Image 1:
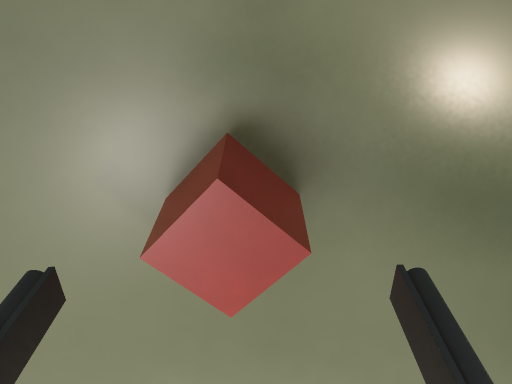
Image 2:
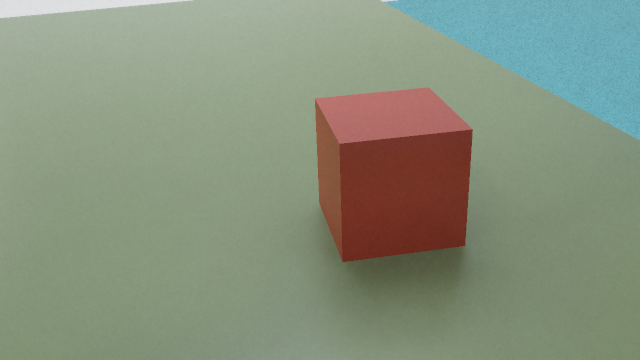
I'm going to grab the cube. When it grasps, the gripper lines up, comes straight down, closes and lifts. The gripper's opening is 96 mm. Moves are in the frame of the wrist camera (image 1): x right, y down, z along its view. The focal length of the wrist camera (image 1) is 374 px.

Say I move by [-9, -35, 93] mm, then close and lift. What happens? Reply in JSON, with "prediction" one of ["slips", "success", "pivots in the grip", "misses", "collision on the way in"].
{"prediction": "slips"}

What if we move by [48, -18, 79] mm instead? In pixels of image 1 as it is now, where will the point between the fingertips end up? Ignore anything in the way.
[333, 209]

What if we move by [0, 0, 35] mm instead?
[233, 260]

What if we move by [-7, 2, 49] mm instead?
[219, 258]

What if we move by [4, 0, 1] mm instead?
[241, 281]

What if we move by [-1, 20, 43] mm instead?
[231, 307]

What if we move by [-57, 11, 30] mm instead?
[77, 292]
